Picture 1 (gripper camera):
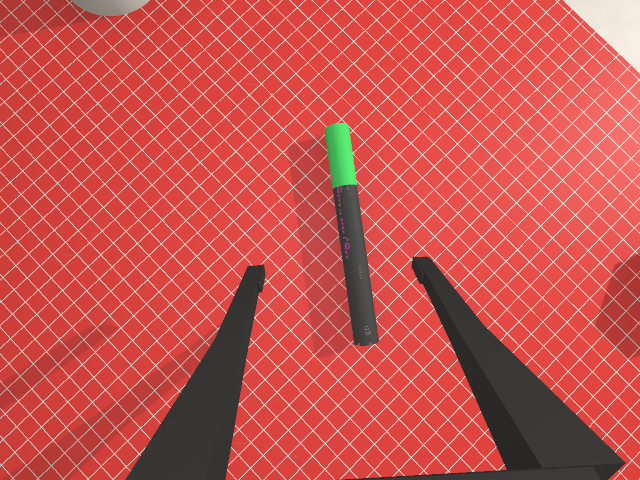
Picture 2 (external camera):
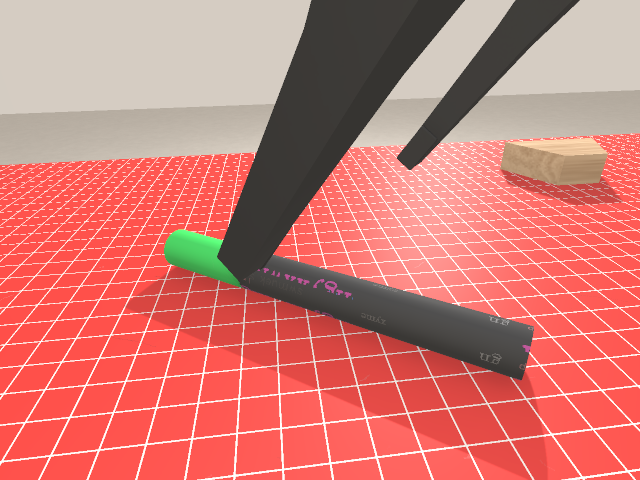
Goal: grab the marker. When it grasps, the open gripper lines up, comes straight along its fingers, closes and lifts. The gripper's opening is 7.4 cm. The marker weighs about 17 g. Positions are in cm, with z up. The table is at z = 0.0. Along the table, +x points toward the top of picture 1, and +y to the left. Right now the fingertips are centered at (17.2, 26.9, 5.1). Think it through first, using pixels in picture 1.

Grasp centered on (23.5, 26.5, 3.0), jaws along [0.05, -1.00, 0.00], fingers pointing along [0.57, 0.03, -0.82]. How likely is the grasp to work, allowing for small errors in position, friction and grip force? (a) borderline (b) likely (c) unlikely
Open fingertips: (280, 158) and (406, 152)
Their height above the table: 3.0 cm
Way in: clear.
Between the pads: nothing. They close 1.5 cm short of it.
Answer: c
